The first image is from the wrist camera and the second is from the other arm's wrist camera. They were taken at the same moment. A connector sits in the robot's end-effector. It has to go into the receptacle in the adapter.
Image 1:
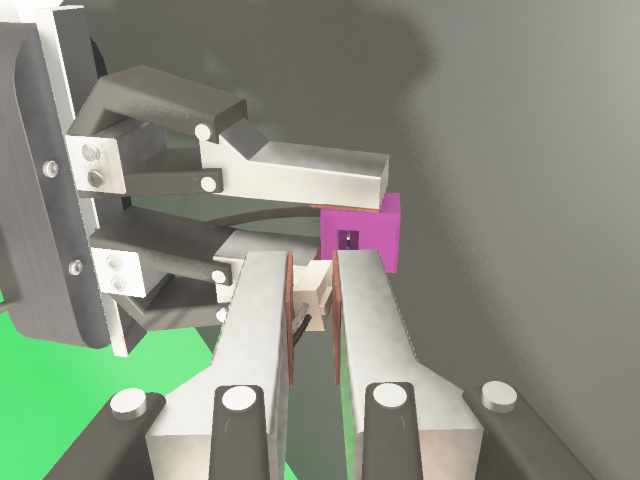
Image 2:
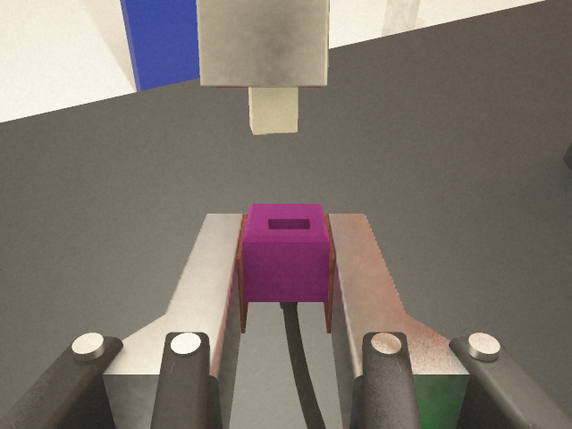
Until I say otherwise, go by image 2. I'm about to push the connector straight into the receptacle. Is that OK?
Not yet. Tilt the connector's rear end 9° away from the camera, pivoting on its tip. Twist it 10° clockwise, as seen from its rear end. Move the connector 3.3 mm right and 4.2 mm away from the camera. Then guide it straight in.

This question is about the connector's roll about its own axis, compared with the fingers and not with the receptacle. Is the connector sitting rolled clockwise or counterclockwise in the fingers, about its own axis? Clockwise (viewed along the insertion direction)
Counterclockwise
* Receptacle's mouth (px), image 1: (347, 245)
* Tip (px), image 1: (324, 275)
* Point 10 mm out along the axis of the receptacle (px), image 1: (345, 262)
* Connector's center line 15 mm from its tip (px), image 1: (308, 309)
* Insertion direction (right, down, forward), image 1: [0.11, -0.45, 0.88]
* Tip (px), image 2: (273, 129)
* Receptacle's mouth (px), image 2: (288, 223)
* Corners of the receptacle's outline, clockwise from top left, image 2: (268, 218), (309, 218), (310, 229), (267, 229)
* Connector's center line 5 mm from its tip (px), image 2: (273, 105)
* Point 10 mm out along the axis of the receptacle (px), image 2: (288, 182)
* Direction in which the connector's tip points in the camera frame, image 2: [0.00, 0.87, 0.50]
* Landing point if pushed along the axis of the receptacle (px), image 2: (274, 231)
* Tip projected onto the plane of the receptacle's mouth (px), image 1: (332, 234)

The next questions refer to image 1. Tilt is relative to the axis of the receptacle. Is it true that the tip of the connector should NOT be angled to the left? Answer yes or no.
no

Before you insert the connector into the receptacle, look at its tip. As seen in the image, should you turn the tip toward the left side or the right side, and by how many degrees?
The left side, 9 degrees
